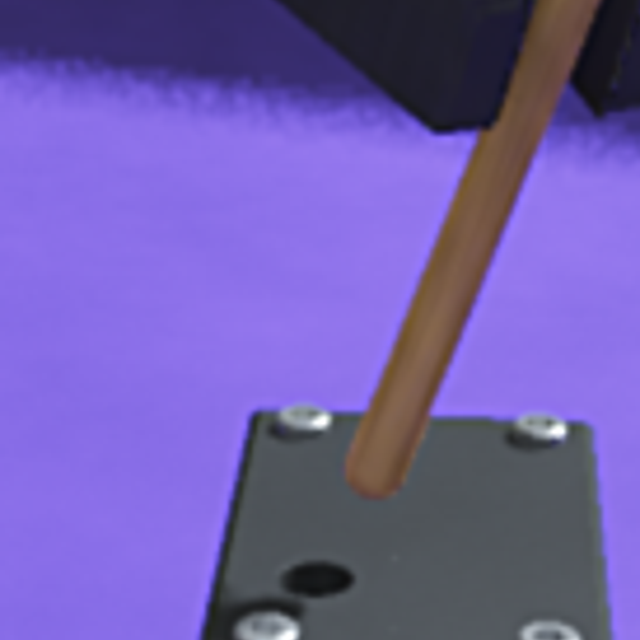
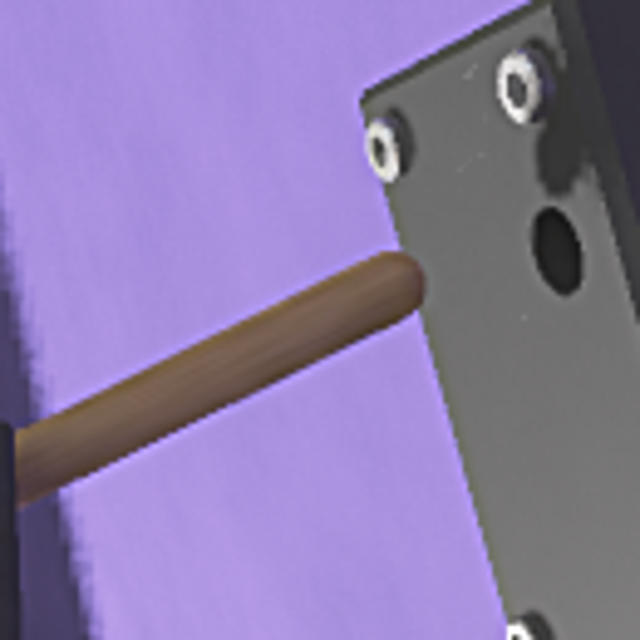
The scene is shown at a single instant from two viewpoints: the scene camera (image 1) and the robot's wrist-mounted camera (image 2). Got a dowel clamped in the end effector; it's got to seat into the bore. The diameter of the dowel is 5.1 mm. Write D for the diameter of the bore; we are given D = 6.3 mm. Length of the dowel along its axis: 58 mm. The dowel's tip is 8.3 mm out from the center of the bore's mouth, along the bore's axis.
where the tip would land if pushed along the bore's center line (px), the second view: (524, 240)

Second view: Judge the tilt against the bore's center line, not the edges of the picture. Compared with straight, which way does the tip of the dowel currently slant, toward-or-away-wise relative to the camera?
Toward the camera

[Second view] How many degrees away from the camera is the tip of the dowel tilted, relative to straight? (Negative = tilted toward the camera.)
-20°
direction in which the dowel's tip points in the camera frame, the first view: [-0.38, 0.92, 0.08]
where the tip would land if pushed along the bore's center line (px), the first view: (360, 587)
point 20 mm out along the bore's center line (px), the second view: (298, 329)
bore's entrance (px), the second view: (556, 251)

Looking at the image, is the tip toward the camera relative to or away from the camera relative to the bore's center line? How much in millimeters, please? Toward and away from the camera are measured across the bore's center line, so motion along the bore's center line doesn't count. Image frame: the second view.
3.8 mm away
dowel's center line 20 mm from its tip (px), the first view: (455, 271)

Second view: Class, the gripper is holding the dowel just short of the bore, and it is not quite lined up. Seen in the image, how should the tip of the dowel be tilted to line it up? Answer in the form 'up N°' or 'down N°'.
down 10°

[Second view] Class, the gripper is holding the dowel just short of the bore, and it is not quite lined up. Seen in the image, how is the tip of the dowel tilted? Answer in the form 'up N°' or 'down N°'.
up 10°

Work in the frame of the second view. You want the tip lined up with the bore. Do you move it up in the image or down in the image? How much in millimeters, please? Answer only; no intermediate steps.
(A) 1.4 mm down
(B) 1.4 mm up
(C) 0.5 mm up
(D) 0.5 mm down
A

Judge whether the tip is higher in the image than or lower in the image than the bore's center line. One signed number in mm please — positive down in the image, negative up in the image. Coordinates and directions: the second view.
-1.4
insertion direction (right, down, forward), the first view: [-0.06, 0.96, 0.28]
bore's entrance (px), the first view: (315, 578)
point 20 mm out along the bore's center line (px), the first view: (322, 354)
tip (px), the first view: (364, 496)
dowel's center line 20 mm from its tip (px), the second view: (166, 397)
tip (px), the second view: (422, 270)

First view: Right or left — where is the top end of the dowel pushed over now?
It is pushed over to the right.

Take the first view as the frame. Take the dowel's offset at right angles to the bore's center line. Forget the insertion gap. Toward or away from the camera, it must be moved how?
Away from the camera
